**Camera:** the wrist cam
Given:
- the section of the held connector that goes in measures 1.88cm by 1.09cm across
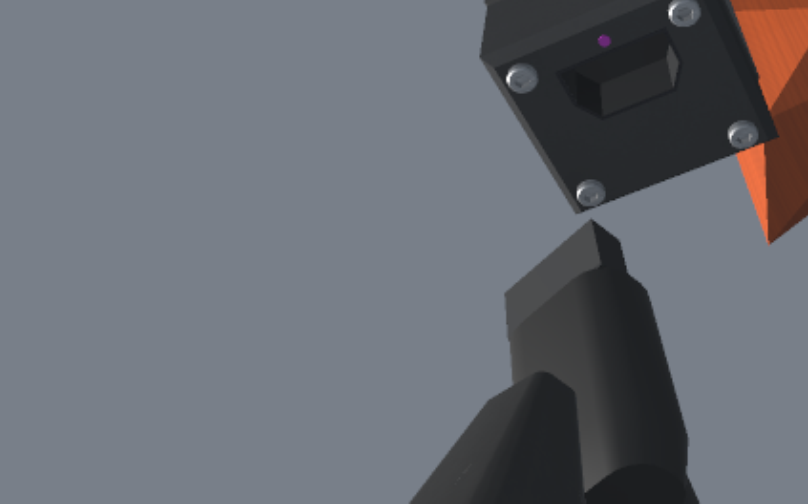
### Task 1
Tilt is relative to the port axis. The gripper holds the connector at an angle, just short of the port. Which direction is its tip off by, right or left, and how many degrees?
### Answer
Left, 6 degrees
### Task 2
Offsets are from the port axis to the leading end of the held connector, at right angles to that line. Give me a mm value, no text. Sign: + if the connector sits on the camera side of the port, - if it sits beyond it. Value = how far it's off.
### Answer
-21
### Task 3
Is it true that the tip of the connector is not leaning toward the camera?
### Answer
Yes
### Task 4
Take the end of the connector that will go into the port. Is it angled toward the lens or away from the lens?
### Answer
Away from the lens
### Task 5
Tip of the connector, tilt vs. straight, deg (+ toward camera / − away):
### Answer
-2°
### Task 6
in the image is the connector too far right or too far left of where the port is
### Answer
too far left
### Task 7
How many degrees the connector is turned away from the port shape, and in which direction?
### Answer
18° counterclockwise
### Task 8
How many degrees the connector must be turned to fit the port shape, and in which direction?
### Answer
18° clockwise
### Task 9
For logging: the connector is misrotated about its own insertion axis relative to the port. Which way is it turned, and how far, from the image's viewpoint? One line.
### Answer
counterclockwise 18 degrees
